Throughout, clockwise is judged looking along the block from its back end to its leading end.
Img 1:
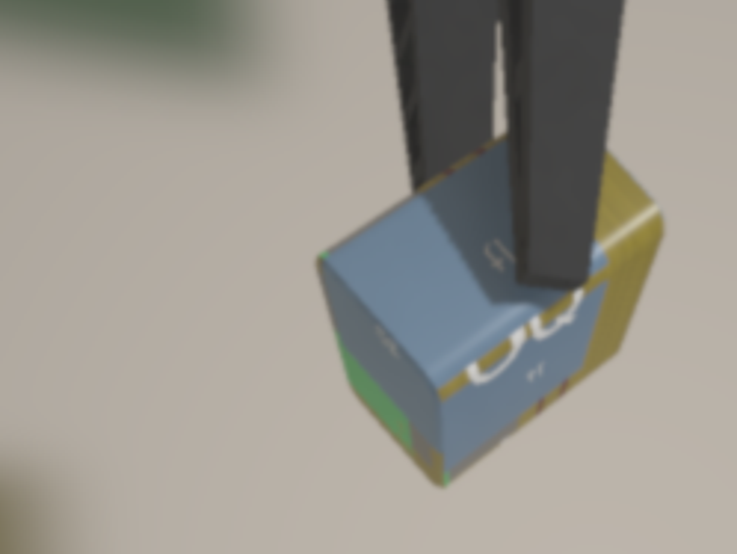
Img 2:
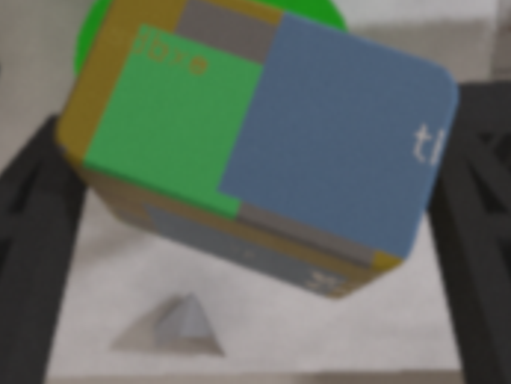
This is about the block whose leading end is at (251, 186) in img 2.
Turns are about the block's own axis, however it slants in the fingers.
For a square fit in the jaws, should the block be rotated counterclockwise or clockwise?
Counterclockwise
